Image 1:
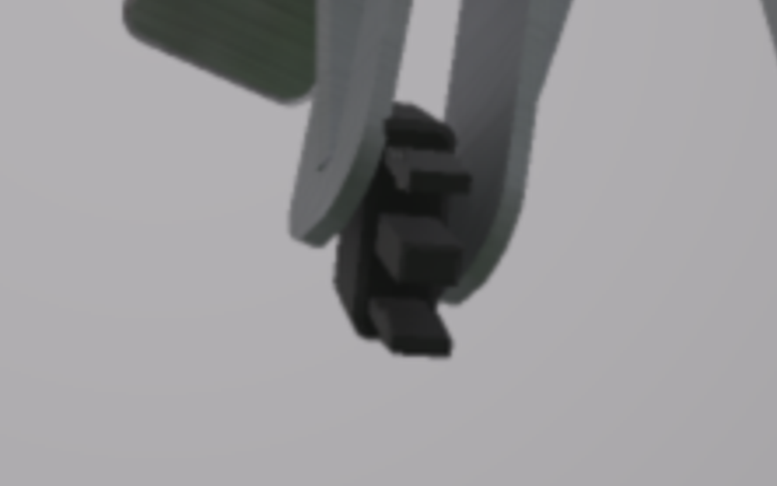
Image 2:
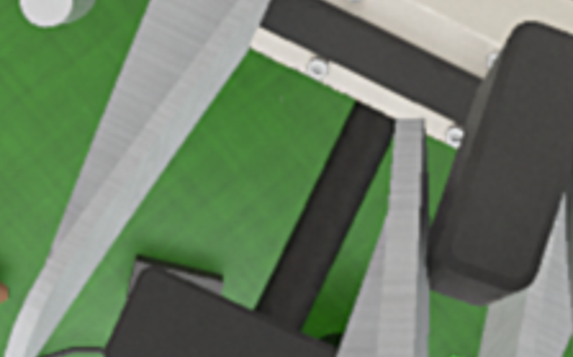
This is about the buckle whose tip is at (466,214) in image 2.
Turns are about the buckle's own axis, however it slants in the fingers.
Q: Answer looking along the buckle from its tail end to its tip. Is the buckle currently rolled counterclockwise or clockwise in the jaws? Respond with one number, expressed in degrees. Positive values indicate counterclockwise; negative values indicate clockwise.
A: -20
